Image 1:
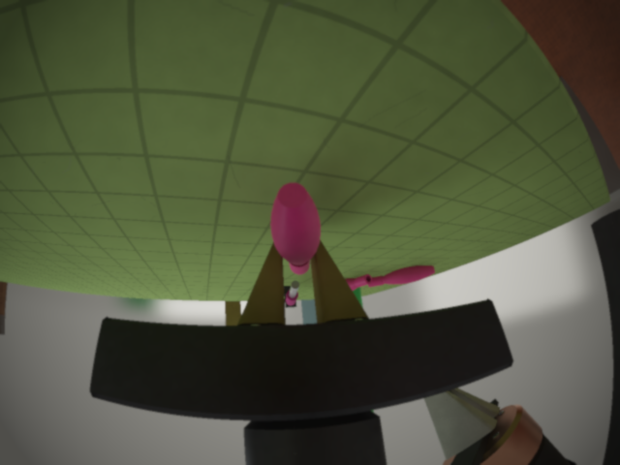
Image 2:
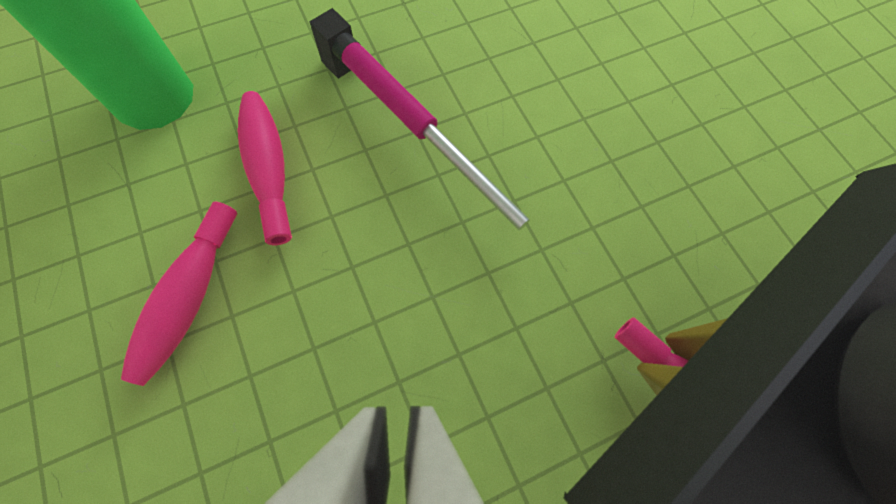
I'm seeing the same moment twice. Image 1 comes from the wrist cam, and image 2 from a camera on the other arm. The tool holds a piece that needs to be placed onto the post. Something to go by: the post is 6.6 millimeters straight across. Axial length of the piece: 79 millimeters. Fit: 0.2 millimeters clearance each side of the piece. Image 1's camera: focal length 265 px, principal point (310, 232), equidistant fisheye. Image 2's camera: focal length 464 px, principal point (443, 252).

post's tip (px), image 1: (295, 284)
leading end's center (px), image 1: (299, 265)
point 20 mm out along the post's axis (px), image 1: (296, 280)
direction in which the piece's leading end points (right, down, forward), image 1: [-0.01, 0.37, 0.93]
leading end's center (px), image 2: (624, 327)
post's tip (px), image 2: (524, 225)
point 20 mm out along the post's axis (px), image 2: (558, 258)
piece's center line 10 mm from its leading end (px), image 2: (644, 345)
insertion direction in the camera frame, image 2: [-0.66, -0.71, 0.25]
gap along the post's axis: 57 mm
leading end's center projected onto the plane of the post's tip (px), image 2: (523, 226)
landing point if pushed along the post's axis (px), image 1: (295, 282)

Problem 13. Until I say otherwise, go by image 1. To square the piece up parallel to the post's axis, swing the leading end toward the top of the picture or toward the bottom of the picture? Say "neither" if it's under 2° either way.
neither

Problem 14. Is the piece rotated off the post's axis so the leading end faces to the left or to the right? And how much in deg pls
5.1° right

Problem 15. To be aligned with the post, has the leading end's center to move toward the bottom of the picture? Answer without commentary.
yes

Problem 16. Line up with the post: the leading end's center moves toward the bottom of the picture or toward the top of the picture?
down
